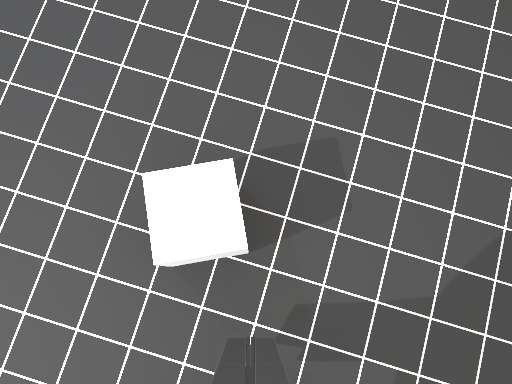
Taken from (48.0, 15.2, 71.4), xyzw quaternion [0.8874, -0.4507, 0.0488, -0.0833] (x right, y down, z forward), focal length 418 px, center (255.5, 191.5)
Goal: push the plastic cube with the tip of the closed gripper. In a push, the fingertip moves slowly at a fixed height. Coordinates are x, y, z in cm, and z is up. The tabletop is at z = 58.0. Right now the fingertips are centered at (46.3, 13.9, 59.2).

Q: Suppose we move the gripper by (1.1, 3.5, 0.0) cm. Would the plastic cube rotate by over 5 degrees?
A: Yes.

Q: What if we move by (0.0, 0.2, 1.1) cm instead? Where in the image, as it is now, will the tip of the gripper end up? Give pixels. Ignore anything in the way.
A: (245, 355)
